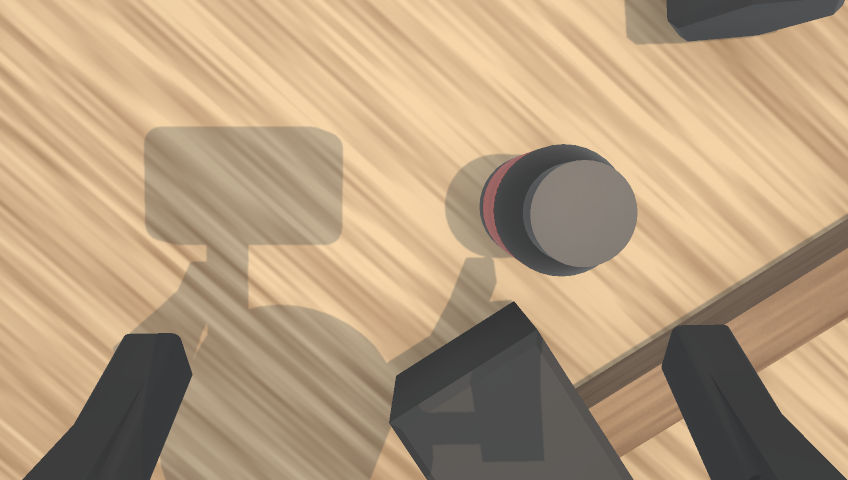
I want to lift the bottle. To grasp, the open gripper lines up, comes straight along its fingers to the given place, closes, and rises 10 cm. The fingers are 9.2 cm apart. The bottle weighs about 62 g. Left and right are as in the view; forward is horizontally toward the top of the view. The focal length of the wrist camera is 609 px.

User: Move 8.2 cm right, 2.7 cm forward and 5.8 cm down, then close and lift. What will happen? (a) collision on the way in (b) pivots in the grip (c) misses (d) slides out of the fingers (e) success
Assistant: a

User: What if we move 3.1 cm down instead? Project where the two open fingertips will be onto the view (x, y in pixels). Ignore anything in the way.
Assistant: (236, 321) and (615, 315)
